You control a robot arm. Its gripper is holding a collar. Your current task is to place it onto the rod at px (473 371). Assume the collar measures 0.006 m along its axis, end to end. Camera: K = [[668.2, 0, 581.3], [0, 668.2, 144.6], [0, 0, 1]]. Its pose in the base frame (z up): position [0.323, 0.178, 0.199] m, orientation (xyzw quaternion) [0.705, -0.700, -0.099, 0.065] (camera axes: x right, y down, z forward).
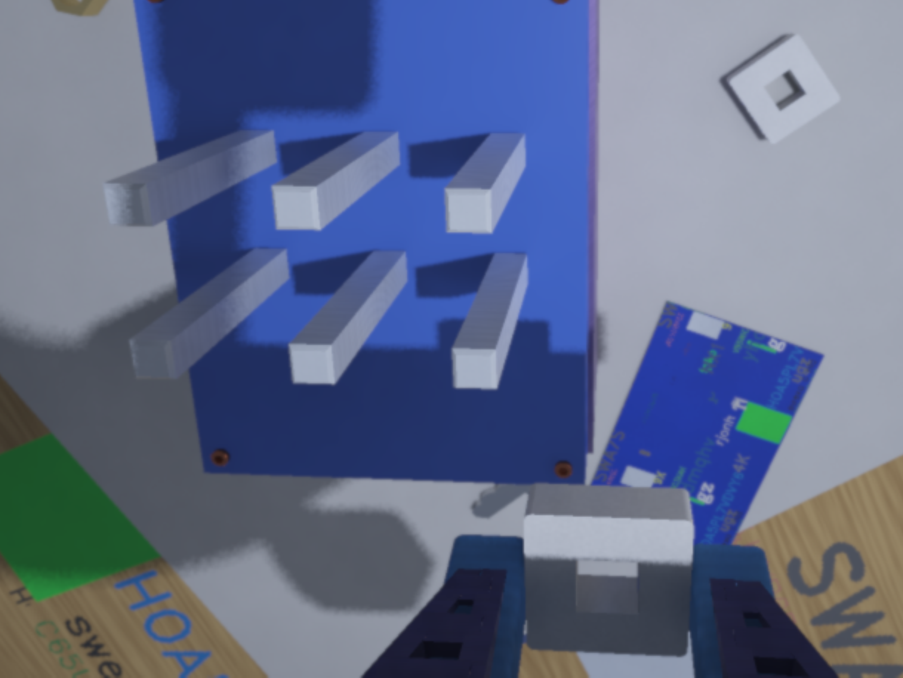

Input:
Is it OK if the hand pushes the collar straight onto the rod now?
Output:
Not yet. Move the collar 25.8 mm to the left and 14.0 mm toward the viewer. Then push it straight on.

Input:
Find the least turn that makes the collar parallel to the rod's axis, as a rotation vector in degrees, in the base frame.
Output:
[0, 0, 0]

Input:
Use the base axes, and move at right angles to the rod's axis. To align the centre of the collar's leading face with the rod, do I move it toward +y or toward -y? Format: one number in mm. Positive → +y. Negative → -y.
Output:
+23.3

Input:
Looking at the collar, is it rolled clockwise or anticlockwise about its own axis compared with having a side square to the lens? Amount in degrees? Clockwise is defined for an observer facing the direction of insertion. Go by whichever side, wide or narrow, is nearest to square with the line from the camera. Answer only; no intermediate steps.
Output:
0°

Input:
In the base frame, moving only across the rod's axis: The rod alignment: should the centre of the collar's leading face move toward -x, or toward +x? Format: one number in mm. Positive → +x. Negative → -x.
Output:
+17.9

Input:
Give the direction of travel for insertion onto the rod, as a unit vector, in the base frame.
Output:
[0.00, 0.00, -1.00]

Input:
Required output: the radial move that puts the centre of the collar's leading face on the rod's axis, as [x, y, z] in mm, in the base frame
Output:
[17.9, 23.3, 0.0]
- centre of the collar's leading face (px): (607, 550)
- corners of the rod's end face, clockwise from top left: (455, 354), (490, 355), (491, 387), (457, 386)
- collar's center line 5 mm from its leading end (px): (607, 579)
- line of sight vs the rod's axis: 34°
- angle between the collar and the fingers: 8°
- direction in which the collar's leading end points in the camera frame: [0.05, -0.23, 0.97]
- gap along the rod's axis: 18.0 mm
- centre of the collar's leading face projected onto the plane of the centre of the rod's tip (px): (608, 466)
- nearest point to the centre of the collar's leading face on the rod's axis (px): (448, 440)
